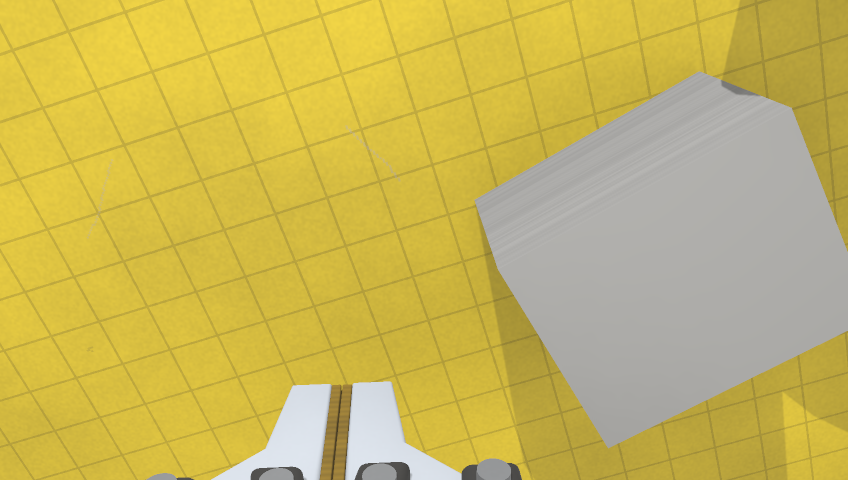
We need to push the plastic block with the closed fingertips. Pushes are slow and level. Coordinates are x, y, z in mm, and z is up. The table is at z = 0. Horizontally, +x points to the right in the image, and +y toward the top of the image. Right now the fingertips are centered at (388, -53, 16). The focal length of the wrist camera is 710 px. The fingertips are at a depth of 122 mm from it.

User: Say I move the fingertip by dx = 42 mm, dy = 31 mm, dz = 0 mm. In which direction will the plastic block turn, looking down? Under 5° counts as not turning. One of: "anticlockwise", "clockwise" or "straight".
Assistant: clockwise

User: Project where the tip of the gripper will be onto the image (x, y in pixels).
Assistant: (602, 258)

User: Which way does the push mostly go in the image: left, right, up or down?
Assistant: right
